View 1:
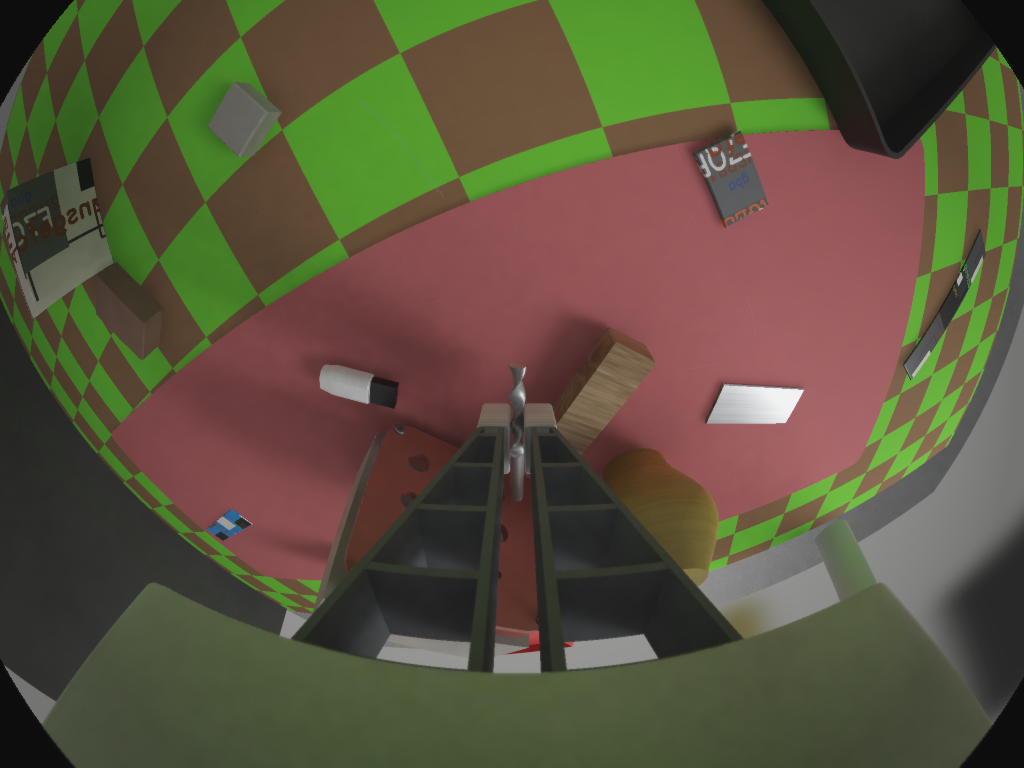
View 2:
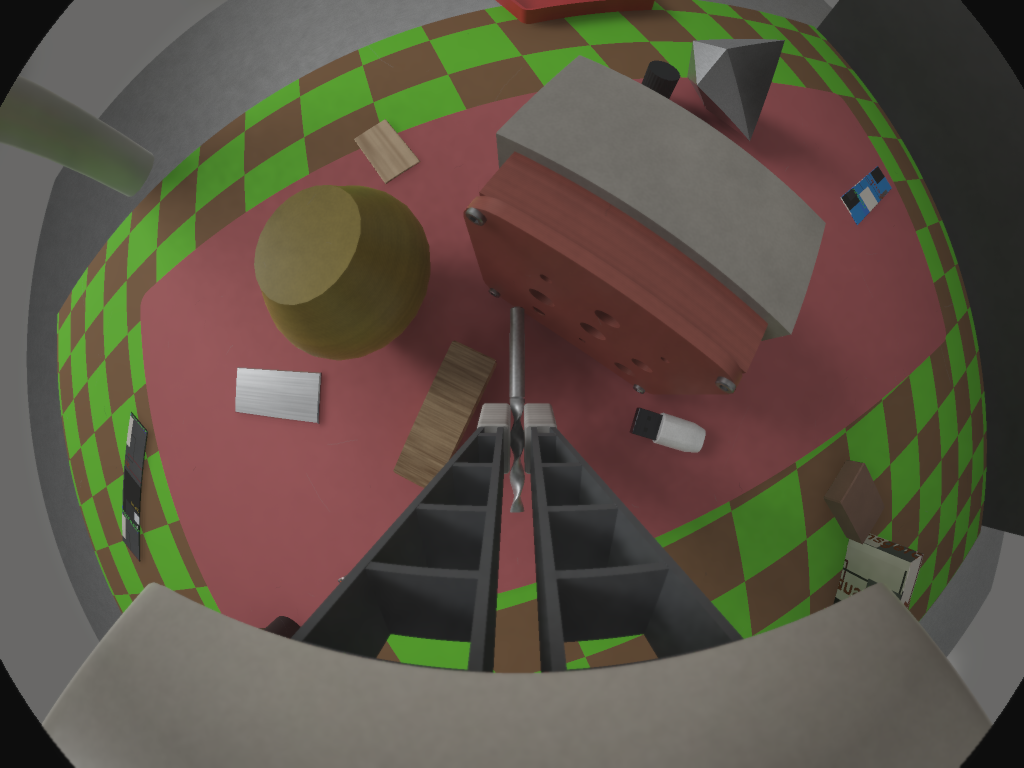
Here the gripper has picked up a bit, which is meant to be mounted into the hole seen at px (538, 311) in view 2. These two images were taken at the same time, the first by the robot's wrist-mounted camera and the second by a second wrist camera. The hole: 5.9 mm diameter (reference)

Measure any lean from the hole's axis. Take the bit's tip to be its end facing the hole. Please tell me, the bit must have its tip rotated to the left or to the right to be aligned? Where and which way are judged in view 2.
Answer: To the right.

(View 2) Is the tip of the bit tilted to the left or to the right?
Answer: The tip is tilted to the left.

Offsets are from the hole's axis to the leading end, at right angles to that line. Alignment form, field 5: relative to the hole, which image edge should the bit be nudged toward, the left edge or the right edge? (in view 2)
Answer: Right edge

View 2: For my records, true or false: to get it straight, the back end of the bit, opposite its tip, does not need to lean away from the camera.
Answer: False

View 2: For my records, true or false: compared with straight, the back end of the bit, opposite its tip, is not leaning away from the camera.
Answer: True
